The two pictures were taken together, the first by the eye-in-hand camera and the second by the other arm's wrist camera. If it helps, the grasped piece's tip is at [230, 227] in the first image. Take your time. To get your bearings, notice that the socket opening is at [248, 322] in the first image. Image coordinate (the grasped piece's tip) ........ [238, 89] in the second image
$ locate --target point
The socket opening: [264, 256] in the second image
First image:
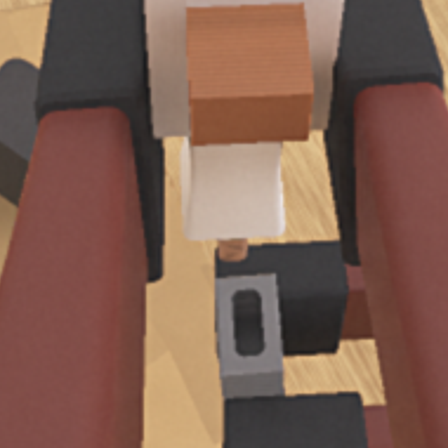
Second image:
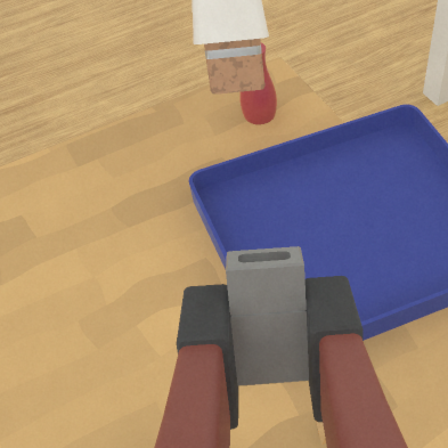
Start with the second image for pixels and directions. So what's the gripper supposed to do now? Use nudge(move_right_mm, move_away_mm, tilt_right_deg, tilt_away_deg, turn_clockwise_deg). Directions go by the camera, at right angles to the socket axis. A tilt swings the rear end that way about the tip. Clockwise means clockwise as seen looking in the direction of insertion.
nudge(2.1, -0.9, 2, 3, 0)
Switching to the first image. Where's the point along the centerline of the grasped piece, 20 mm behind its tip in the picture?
[233, 129]
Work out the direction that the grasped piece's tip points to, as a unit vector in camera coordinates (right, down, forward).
[-0.03, 0.59, 0.81]
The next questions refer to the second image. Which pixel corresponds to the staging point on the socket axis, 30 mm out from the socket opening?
[250, 74]
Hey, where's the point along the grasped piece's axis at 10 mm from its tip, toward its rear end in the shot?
[229, 19]
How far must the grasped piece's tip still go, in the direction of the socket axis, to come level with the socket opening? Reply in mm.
27.7 mm
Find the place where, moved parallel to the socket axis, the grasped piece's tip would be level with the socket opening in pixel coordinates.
[251, 255]
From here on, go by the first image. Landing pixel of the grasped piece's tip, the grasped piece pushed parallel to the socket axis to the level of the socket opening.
[241, 338]
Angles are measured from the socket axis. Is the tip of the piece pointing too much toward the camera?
No
